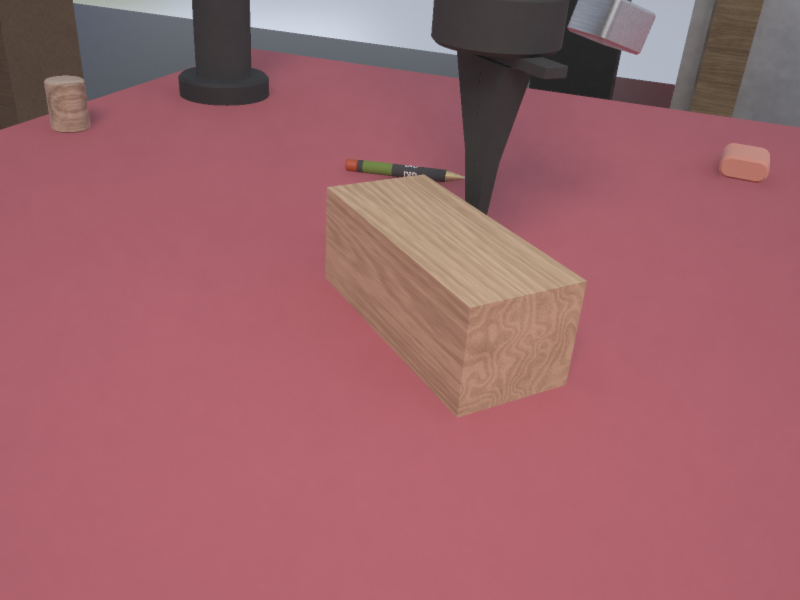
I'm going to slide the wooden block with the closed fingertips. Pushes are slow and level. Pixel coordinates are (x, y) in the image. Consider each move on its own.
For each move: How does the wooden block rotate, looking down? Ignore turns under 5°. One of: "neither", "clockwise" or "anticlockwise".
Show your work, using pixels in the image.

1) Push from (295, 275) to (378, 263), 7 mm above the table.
Center of mass: (438, 279)
Looking along the push, its line passes 64 mm left of the center of mass.
Pushing on the left turns it clockwise.
Answer: clockwise

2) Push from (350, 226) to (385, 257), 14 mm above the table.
Center of mass: (438, 279)
Looking along the push, its line passes 1 mm left of the center of mass.
That leaves almost no lever to turn it.
Answer: neither

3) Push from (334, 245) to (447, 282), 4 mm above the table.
Center of mass: (438, 279)
Looking along the push, its line passes 41 mm left of the center of mass.
Pushing on the left turns it clockwise.
Answer: clockwise
